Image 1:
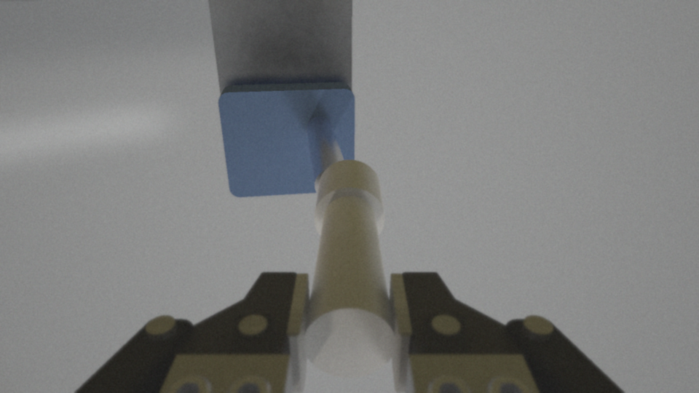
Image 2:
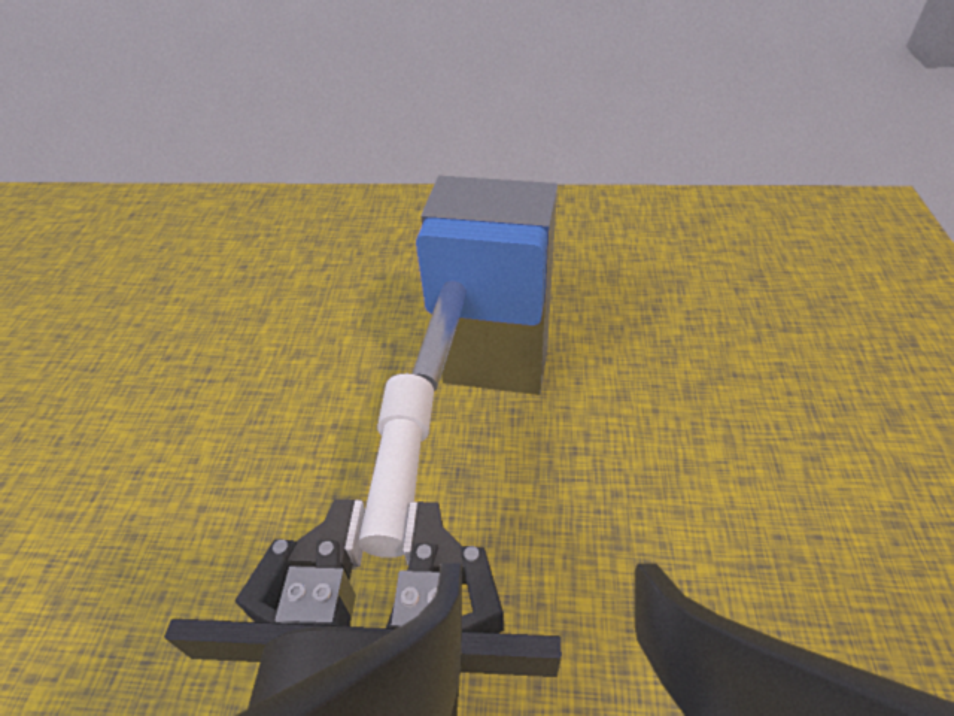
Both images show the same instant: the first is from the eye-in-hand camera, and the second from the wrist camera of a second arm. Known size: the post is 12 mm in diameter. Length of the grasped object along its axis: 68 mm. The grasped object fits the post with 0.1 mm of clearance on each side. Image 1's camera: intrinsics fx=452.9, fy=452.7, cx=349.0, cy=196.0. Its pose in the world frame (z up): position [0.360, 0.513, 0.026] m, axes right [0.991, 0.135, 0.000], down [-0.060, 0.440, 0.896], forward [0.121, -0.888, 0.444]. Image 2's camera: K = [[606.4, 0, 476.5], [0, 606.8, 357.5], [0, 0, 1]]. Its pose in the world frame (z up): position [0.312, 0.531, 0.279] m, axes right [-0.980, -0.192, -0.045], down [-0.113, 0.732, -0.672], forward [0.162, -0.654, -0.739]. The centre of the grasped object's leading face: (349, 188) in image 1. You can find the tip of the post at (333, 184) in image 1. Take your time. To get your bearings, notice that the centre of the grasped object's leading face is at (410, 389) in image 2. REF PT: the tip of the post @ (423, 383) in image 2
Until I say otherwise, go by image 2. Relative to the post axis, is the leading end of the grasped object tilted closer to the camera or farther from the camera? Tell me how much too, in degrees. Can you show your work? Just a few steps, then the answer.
If it were straight, the grasped object would be seen about 54° from end-on
It's seen about 52° from end-on
Its back end leans 54 - 52 = 2° closer to the camera, so its leading end points farther from the camera
Final answer: 2 degrees farther
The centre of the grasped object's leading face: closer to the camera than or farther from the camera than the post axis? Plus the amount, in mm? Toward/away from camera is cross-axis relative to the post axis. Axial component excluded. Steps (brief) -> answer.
Image 2: leading end at (410, 389), post at (423, 383)
Image 1: leading end at (349, 188), post at (333, 184)
Let g be the gap along the axis, d the offset away from image 2's camera, and s the offset to the right in image 2
s ≈ -4.6 mm
In image 2 it looks 3.9 mm out along the axis: 0.8 g + 0.6 d + 0.01 s = 3.9
In image 1 it looks 2.3 mm out along the axis: 0.43 g - 0.78 d - 0.45 s = 2.3
Solving: g = 3.6 mm, d = 1.7 mm
Final answer: 1.7 mm farther
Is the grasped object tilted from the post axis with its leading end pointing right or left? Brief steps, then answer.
Leading end at (410, 389)
50 mm back along its center line: (391, 498)
If it were straight, that would be at (373, 496)
The difference has a component of 18.1 px right
At about 2.81 px/mm, that's 18.1 / 2.81 = 6.4 mm
Its back end leans asin(6.4 / 50) = 7° that way, so its leading end points left
Final answer: Left
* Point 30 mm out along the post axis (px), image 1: (344, 231)
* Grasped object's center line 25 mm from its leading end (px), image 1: (349, 227)
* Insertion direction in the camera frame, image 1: [-0.14, -0.44, 0.89]
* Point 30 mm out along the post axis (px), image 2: (403, 443)
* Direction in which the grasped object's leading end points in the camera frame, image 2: [0.06, -0.74, 0.67]
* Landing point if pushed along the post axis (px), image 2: (412, 382)
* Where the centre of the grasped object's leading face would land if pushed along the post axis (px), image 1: (348, 183)
